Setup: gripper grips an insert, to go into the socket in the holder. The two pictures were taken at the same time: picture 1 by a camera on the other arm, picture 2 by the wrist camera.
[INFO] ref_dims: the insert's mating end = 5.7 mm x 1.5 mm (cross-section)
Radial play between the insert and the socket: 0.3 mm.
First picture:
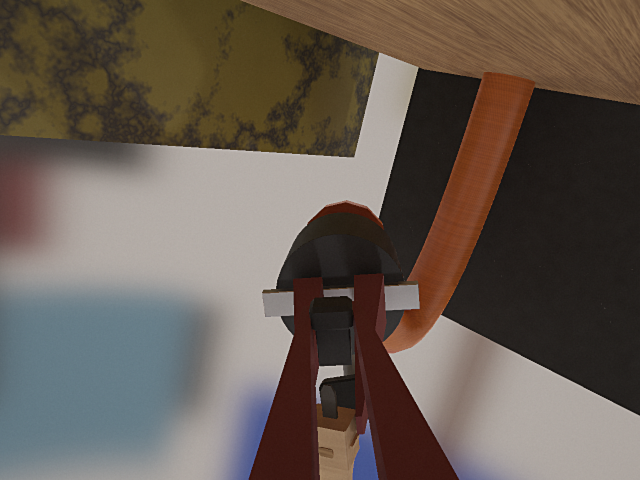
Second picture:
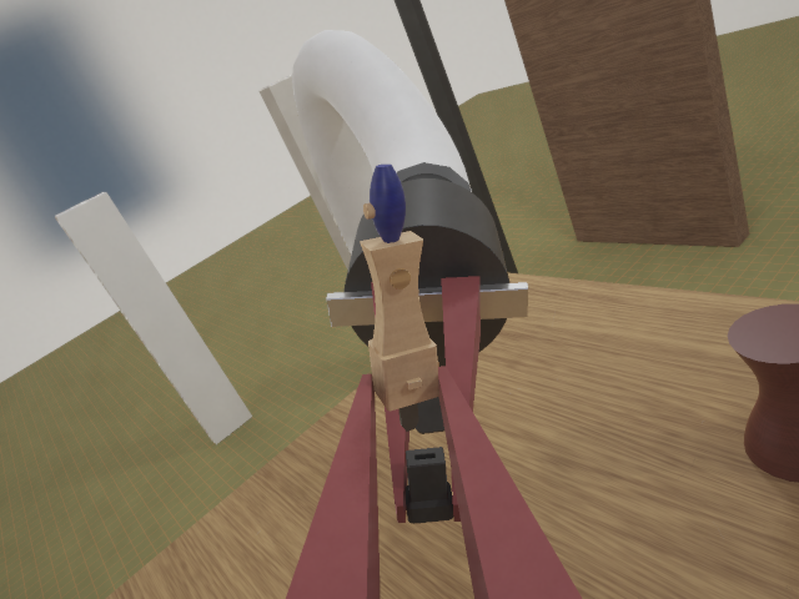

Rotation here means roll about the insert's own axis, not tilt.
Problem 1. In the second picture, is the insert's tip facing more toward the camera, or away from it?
Away
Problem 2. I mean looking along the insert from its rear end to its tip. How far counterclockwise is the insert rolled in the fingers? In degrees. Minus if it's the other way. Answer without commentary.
+19
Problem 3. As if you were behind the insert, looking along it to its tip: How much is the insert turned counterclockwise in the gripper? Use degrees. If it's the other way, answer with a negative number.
+19
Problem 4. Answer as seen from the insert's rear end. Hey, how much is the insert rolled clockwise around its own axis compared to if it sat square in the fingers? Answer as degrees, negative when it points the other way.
-19
